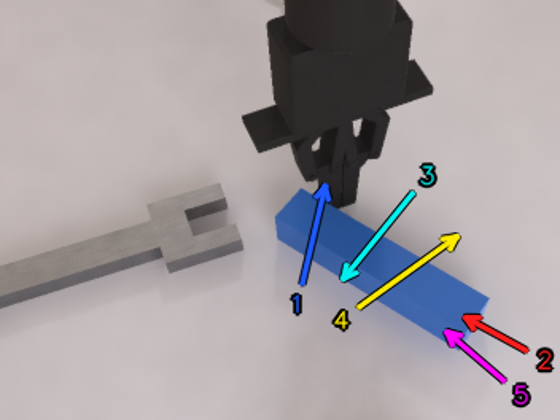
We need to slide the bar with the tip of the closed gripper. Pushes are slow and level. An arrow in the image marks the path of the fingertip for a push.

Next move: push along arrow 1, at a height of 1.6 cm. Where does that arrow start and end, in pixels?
From (302, 283) to (325, 186)

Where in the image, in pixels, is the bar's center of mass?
(377, 267)

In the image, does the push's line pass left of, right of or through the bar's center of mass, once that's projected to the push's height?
Left of it

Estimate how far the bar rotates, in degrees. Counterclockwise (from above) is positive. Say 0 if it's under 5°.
-31
